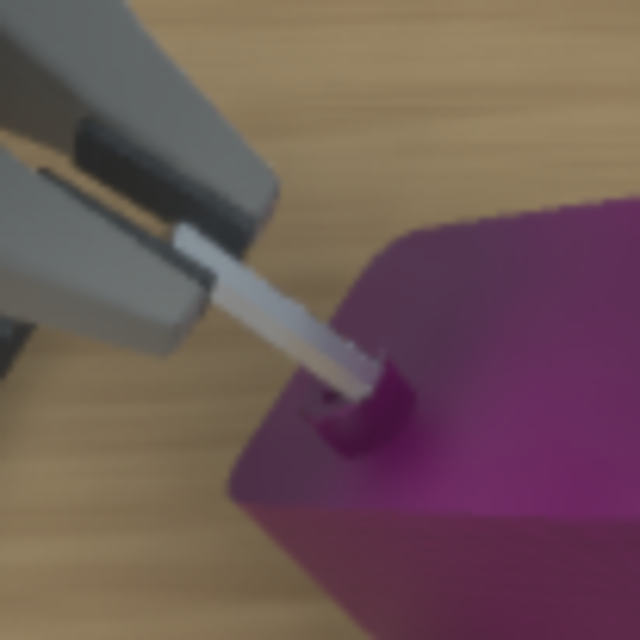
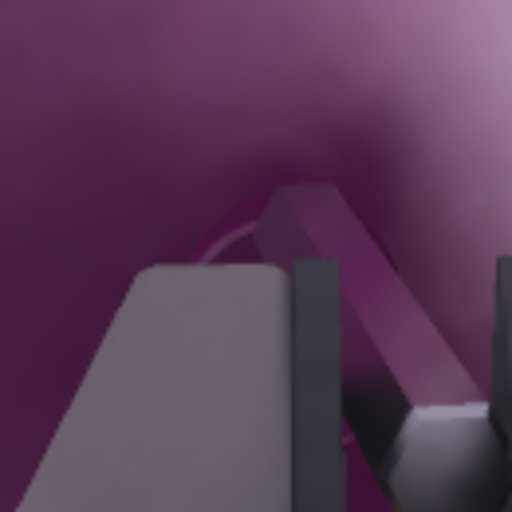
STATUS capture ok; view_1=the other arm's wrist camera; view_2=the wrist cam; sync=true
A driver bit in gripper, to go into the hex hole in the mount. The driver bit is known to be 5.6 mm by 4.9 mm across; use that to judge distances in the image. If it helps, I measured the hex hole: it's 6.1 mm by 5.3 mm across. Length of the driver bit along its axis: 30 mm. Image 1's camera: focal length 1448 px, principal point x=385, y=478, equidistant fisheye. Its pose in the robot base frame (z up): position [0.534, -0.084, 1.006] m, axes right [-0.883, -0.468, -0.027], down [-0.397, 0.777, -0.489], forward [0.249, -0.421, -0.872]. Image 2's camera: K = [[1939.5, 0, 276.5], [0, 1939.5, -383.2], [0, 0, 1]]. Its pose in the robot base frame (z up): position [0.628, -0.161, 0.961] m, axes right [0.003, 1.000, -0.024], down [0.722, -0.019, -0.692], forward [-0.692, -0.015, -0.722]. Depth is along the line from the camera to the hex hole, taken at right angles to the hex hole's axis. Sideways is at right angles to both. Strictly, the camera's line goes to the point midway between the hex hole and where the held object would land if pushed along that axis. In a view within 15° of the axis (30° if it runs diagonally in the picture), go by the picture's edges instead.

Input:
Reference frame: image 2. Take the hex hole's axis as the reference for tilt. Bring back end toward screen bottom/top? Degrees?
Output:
Toward screen top, 5°
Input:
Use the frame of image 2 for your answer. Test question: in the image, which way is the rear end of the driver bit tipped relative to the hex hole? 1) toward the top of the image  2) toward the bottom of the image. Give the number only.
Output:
2
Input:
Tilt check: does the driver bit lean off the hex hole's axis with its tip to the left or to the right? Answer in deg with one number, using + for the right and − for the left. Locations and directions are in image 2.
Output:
-10
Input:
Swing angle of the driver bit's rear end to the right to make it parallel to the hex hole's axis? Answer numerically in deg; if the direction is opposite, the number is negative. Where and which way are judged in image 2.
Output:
-10
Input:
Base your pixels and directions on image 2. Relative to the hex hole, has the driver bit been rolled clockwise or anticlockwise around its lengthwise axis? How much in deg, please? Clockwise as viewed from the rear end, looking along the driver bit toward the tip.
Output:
clockwise, 1 degree
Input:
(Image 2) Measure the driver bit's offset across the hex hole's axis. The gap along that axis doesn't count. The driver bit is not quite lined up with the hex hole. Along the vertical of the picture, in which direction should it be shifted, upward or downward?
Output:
Downward
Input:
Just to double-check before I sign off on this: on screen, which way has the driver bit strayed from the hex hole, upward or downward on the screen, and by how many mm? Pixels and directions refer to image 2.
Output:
Upward, 6 mm
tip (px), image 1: x=366, y=382
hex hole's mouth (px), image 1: x=341, y=382
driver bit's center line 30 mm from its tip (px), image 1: x=165, y=237
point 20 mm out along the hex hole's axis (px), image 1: x=237, y=263
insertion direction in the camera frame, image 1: [0.56, 0.63, 0.54]
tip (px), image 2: x=304, y=229
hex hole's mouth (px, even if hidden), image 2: x=290, y=337
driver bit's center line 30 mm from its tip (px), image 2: x=452, y=476
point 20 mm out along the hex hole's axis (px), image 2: x=285, y=467
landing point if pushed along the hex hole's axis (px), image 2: x=304, y=227
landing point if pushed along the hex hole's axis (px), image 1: x=369, y=385
